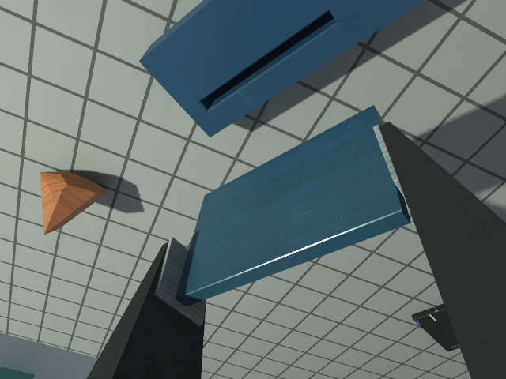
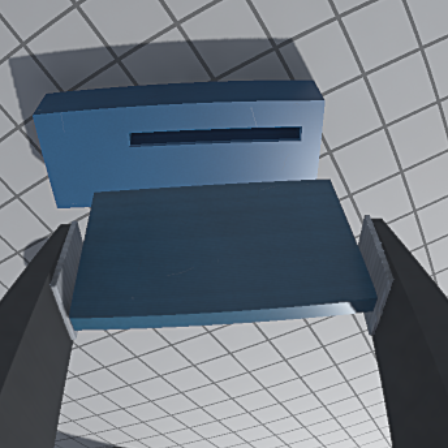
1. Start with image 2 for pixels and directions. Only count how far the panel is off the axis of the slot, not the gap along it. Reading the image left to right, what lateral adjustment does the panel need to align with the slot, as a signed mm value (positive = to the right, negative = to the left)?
+1.3 mm
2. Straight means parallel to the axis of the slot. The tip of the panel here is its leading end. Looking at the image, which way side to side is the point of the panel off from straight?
Left
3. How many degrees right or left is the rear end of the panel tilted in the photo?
2° right.
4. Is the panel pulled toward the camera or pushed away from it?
pulled
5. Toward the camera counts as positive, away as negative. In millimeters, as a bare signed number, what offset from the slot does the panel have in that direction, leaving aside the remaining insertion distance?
11.0
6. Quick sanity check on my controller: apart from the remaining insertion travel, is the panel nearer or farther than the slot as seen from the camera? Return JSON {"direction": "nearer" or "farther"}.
{"direction": "nearer"}
